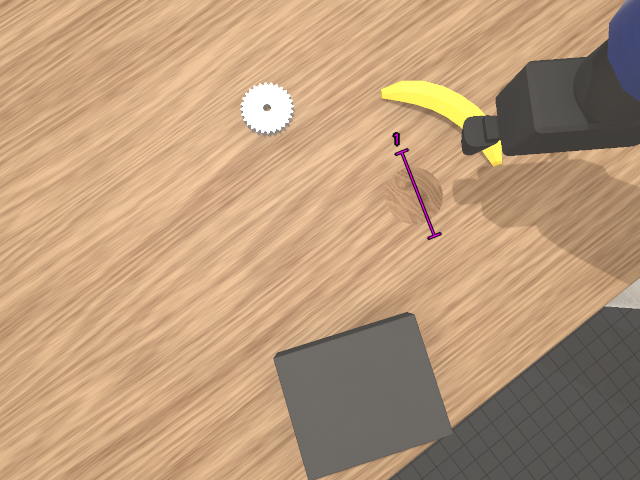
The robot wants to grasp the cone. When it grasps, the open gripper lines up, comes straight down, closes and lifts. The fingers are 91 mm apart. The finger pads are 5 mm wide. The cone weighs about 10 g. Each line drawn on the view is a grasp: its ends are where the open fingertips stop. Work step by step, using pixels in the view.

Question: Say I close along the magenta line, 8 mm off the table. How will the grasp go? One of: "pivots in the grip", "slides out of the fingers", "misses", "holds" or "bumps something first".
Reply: Open fingertips: [401, 152] and [434, 235]
Way in: clear.
The fingers overlap it by 8 mm from their tips.
They meet a corner or a slope.
That's too steep for friction to hold.
Answer: slides out of the fingers
